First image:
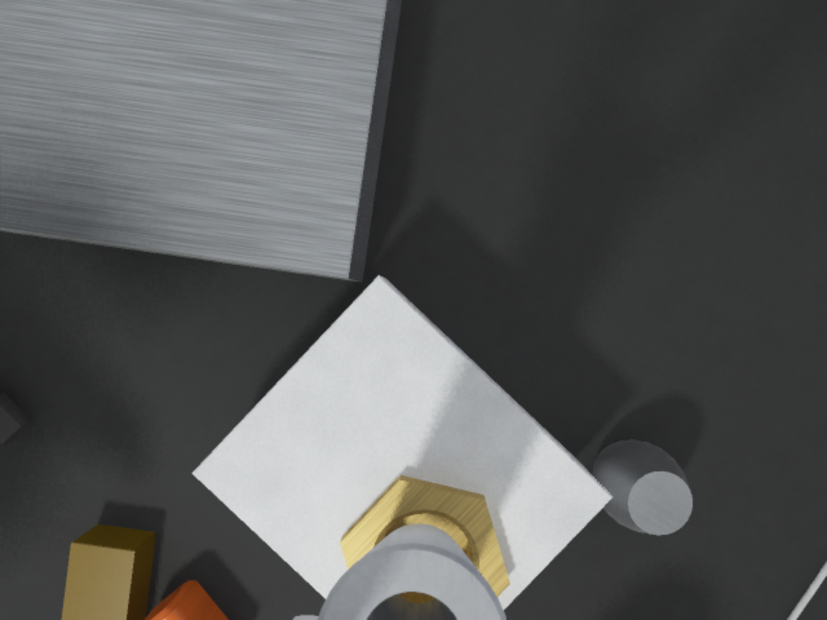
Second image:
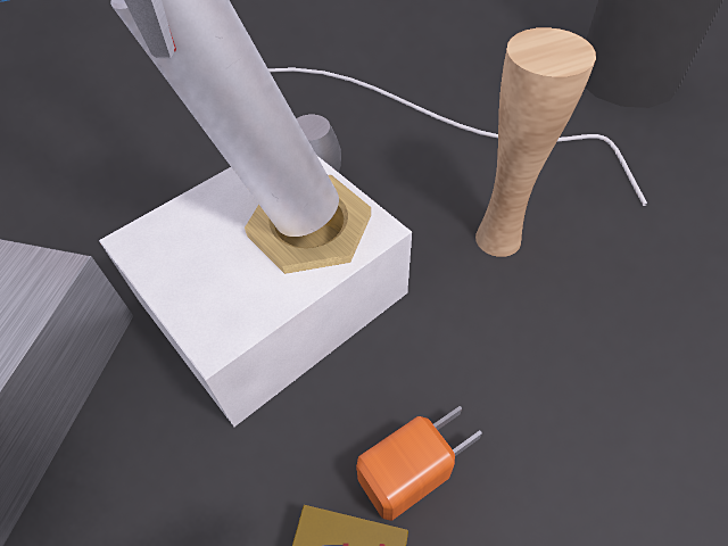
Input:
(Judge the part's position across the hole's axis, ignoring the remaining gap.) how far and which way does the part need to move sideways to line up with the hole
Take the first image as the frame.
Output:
2.0 mm right
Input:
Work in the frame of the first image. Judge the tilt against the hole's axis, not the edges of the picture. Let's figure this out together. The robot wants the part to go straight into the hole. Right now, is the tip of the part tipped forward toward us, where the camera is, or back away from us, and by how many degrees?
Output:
Back away from us, 19 degrees.
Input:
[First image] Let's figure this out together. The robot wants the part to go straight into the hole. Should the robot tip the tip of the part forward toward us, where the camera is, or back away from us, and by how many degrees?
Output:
Forward toward us, 19 degrees.
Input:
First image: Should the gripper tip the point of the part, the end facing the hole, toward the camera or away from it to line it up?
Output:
Toward the camera
